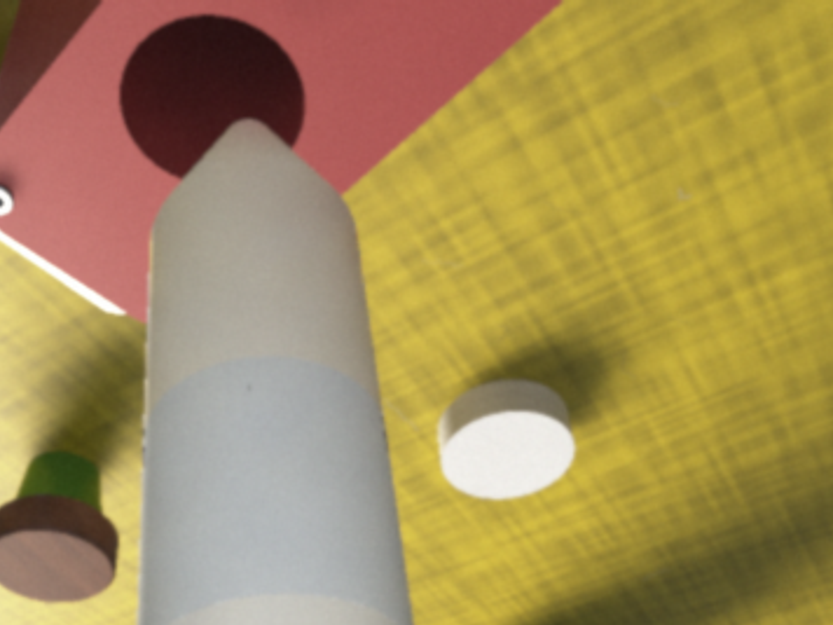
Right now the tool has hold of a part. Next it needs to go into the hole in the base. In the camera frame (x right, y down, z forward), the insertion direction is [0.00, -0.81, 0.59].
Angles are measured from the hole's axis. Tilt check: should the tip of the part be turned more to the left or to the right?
right
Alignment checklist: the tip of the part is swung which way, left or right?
left
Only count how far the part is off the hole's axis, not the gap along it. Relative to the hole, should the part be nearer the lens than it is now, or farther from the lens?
Farther
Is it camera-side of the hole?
Yes.
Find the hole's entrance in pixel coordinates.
(212, 106)
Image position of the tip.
(248, 141)
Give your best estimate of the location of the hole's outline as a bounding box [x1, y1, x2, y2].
[119, 14, 305, 185]
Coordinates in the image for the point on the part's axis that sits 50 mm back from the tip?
(264, 430)
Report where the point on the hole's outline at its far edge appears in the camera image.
(209, 185)
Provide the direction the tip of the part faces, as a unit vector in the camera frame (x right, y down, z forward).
[-0.05, -0.81, 0.59]
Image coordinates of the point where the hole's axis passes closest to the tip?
(209, 154)
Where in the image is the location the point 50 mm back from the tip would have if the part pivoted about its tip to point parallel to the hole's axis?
(237, 431)
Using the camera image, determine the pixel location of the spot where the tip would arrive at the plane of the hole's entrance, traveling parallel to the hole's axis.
(250, 92)
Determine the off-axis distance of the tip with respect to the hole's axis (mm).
5 mm
